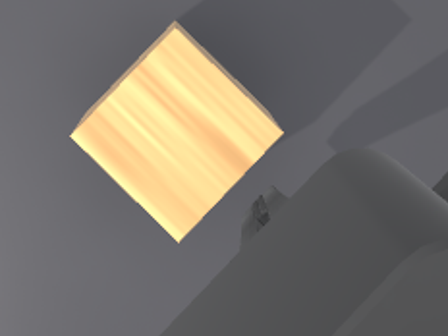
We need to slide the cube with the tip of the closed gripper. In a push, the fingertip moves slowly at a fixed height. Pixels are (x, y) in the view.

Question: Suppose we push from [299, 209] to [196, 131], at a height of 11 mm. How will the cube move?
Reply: It slides along with almost no turn.
